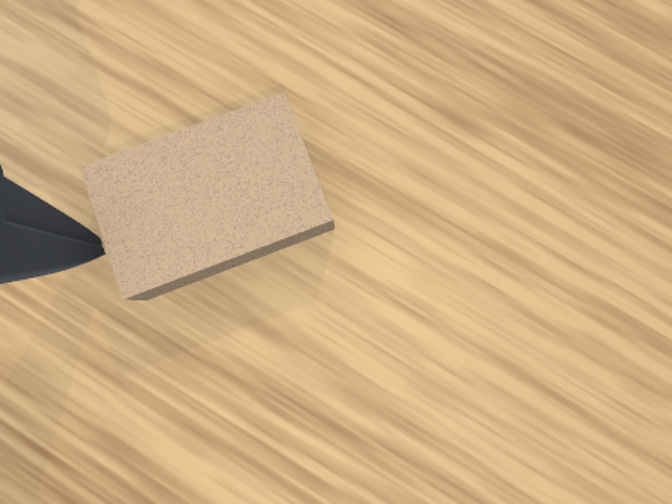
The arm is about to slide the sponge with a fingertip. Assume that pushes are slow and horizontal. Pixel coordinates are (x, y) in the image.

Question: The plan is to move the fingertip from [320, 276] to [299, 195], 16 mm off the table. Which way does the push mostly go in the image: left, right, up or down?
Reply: up

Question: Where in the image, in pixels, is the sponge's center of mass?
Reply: [213, 199]

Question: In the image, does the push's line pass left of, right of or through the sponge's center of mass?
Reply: Right of it

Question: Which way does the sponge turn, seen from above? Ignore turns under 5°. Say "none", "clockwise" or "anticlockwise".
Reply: anticlockwise
